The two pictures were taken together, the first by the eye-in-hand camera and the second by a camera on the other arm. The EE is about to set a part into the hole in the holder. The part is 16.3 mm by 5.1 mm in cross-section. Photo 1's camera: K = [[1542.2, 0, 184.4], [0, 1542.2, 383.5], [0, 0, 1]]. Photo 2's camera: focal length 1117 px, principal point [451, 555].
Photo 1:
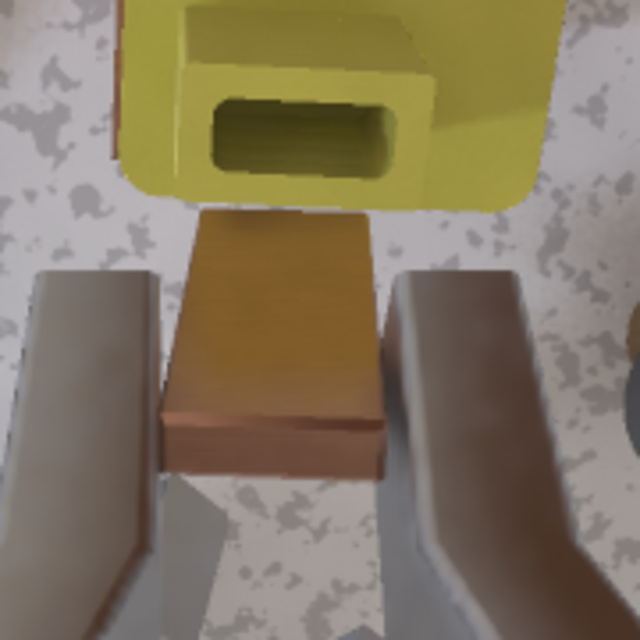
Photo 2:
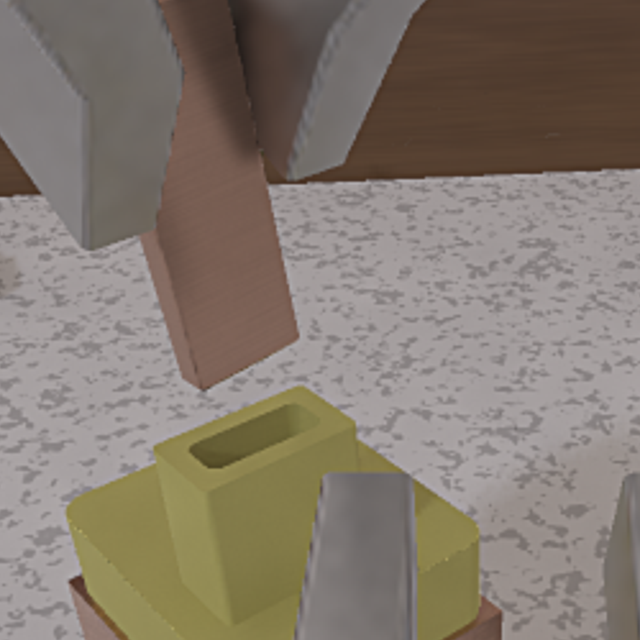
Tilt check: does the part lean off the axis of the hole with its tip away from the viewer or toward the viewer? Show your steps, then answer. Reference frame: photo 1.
If it were straight, the part would be seen about 22° from end-on
It's seen about 20° from end-on
Its rear end leans 22 - 20 = 2° toward the viewer, so its tip points away from the viewer
Answer: Away
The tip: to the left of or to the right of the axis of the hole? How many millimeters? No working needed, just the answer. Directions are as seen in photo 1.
Left, 4.0 mm
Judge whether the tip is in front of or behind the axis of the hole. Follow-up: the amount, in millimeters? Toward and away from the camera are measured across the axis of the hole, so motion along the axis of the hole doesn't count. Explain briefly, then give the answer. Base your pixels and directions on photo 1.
Photo 1: tip at [283, 232], hole at [303, 139]
Photo 2: tip at [242, 361], hole at [255, 434]
Let g be the gap along the axis, d the offset away from photo 1's camera, and s the offset to the right in photo 1
s ≈ -4.0 mm
In photo 1 it looks 8.2 mm out along the axis: 0.32 g + 0.95 d + 0.04 s = 8.2
In photo 2 it looks 9.8 mm out along the axis: 0.84 g - 0.39 d + 0.38 s = 9.8
Solving: g = 15.2 mm, d = 3.7 mm
Answer: Behind, 3.7 mm
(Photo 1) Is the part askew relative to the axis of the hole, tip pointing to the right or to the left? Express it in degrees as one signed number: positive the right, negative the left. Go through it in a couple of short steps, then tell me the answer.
Tip at [283, 232]
30 mm back along its center line: [276, 359]
If it were straight, that would be at [308, 369]
The difference has a component of 29.6 px to the left
At about 12.59 px/mm, that's 29.6 / 12.59 = 2.4 mm
Its rear end leans asin(2.4 / 30) = 5° that way, so its tip points to the right
Answer: 5
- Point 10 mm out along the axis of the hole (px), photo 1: [311, 170]
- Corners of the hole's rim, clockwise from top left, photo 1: [214, 97], [399, 106], [391, 180], [209, 171]
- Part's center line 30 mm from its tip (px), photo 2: [185, 138]
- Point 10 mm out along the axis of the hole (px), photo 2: [246, 374]
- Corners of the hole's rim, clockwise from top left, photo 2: [183, 447], [295, 400], [326, 422], [212, 472]
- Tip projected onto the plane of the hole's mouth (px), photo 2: [257, 455]
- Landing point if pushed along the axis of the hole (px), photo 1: [273, 180]
